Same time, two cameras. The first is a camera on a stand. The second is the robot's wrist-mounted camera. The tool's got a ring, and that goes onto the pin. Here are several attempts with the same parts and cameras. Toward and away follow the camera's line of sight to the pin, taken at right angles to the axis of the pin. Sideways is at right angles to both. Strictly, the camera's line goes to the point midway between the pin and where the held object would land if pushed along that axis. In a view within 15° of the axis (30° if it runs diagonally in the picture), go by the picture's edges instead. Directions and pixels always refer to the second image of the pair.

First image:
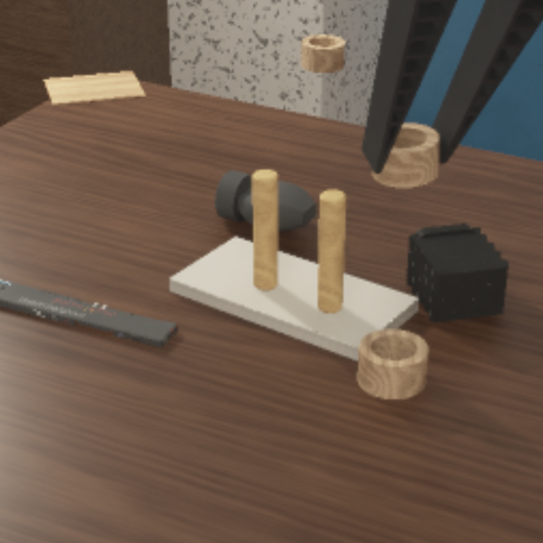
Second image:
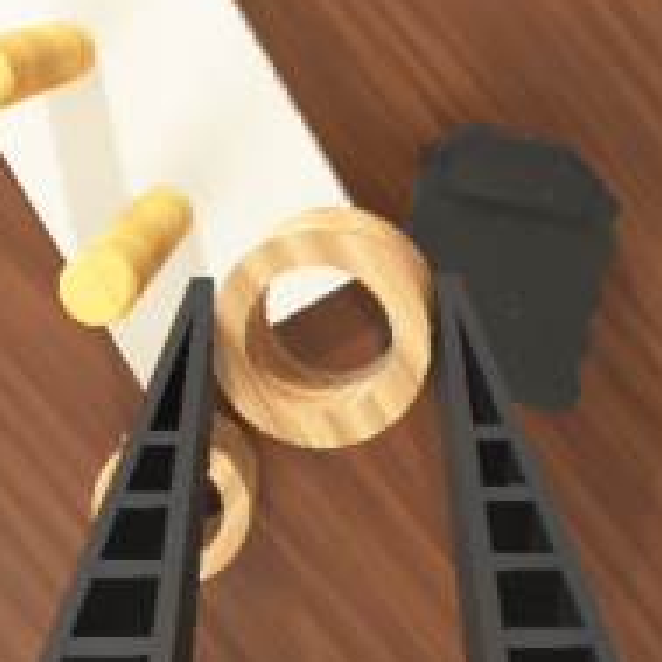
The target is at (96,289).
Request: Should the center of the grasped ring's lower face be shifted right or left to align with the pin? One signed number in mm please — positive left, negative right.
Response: +30.7

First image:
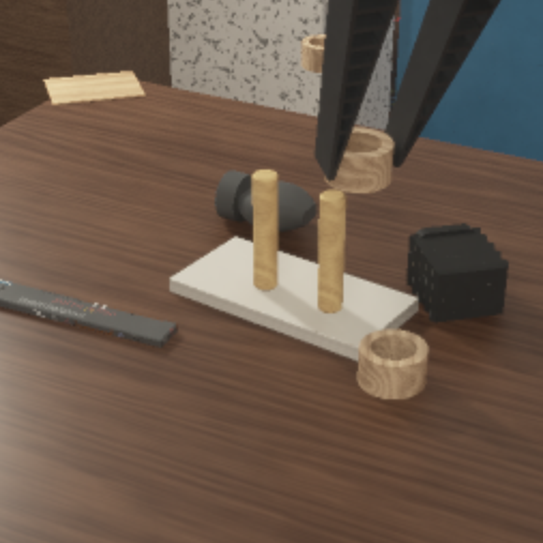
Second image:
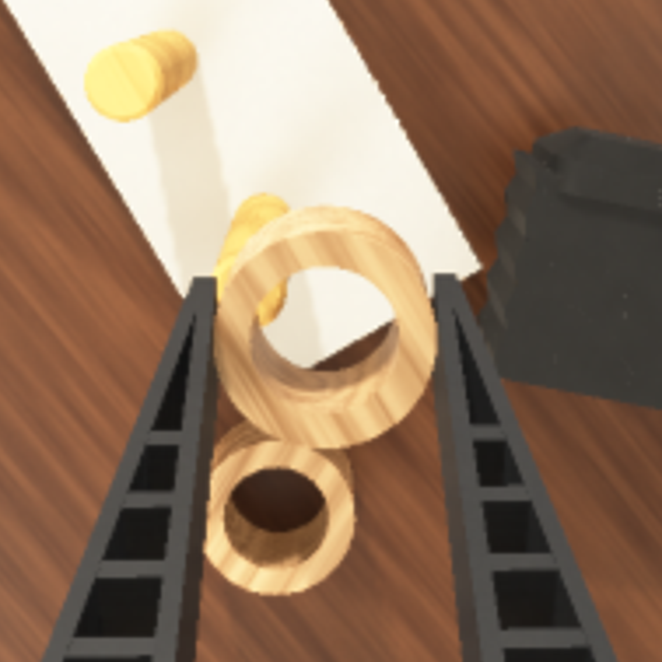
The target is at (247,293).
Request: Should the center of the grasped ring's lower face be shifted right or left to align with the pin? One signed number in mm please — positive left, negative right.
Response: +11.2
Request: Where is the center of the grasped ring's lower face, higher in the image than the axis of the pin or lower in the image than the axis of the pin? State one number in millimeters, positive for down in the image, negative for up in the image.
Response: +0.4

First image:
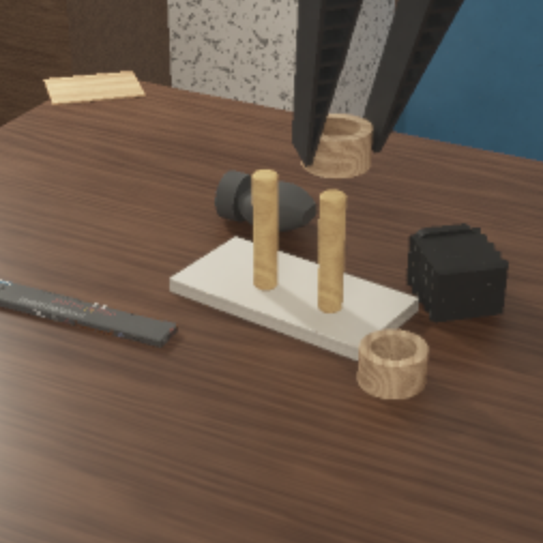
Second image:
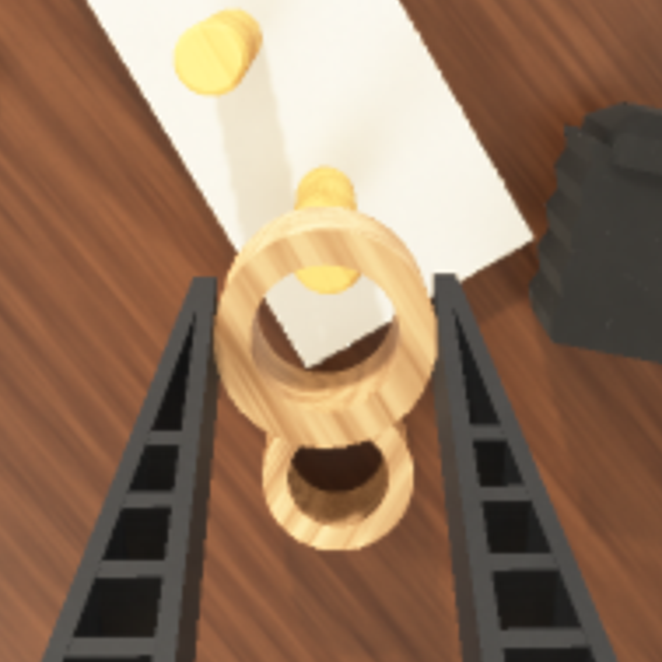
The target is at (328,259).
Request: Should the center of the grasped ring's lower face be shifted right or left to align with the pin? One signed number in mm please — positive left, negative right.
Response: -0.6
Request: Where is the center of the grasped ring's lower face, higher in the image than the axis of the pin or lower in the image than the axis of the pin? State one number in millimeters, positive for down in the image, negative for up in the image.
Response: +3.1

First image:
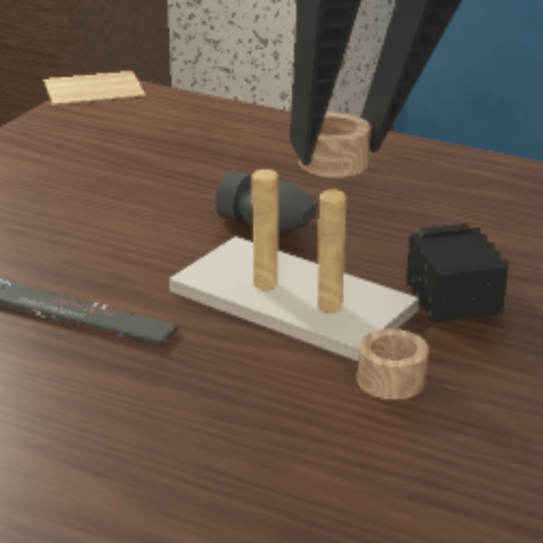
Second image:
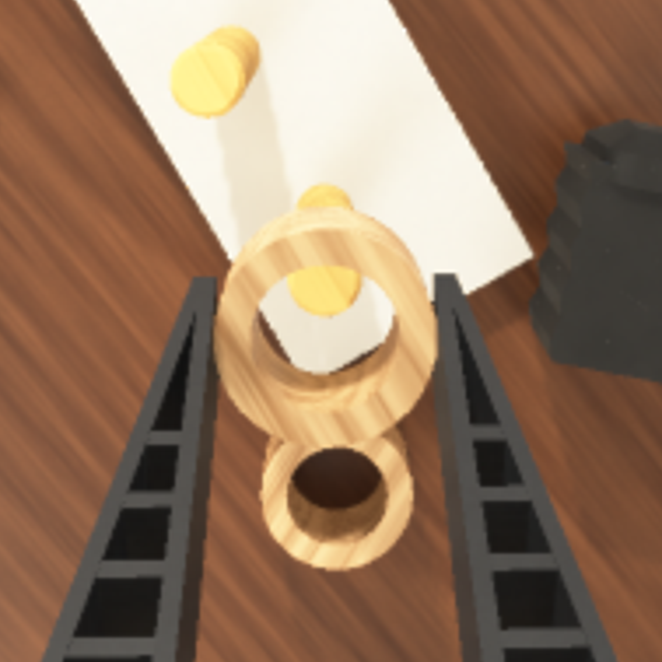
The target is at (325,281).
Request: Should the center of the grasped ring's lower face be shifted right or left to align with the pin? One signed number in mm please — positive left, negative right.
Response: 0.0
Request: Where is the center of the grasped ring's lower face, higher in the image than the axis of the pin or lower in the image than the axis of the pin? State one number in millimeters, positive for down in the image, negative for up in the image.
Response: 0.0

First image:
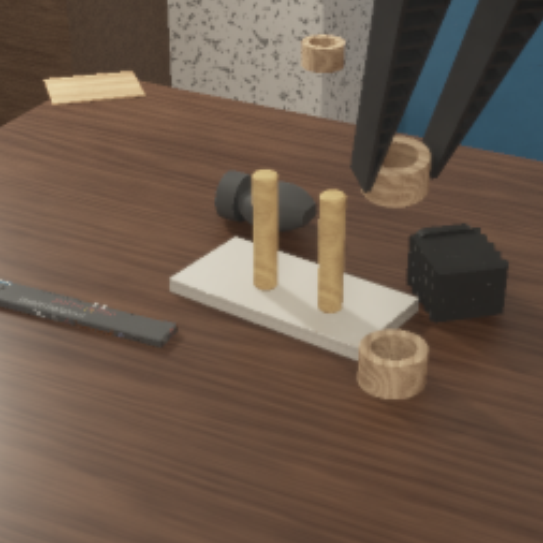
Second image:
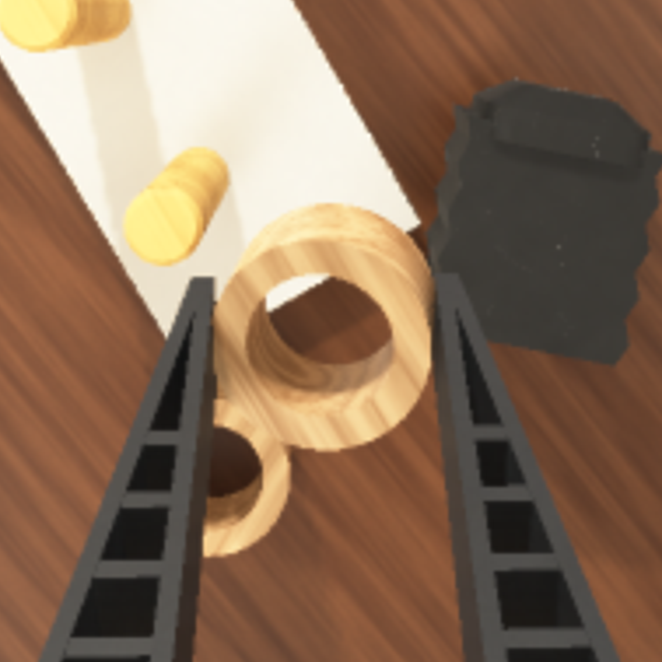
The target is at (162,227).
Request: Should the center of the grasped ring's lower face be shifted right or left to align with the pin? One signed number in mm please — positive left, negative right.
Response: +23.9
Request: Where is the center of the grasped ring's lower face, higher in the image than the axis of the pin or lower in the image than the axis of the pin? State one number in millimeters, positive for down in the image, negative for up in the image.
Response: +9.8

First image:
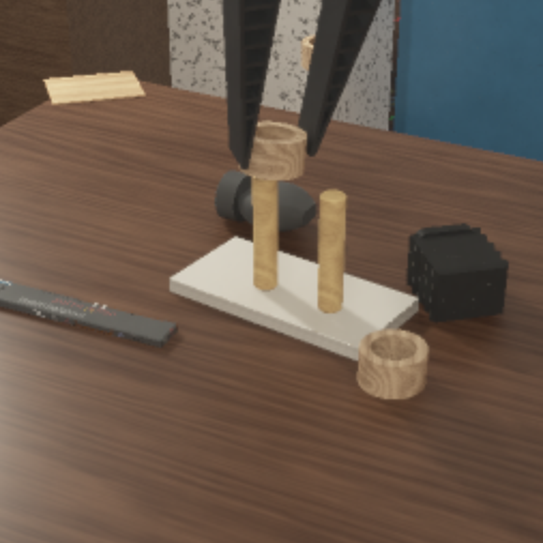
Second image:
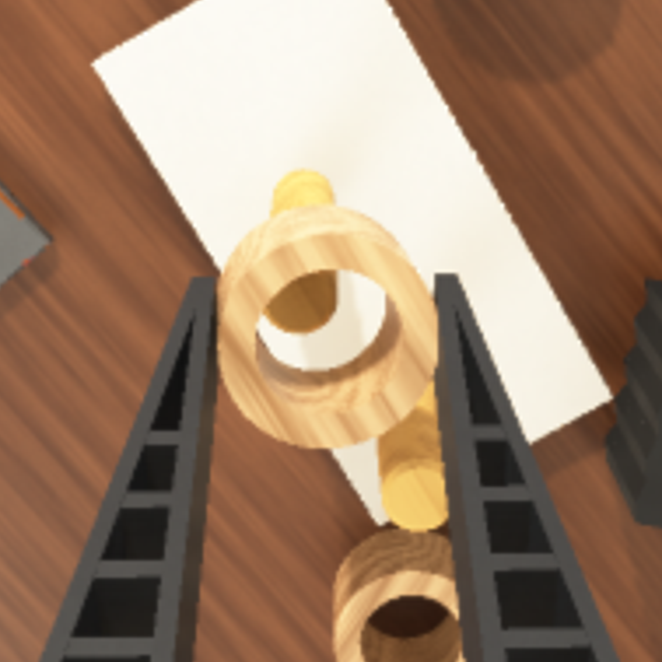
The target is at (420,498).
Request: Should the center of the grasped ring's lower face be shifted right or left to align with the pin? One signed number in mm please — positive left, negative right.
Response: -12.0
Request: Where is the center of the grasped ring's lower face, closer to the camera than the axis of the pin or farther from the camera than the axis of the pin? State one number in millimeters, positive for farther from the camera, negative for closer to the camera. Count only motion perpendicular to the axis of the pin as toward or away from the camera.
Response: -31.1
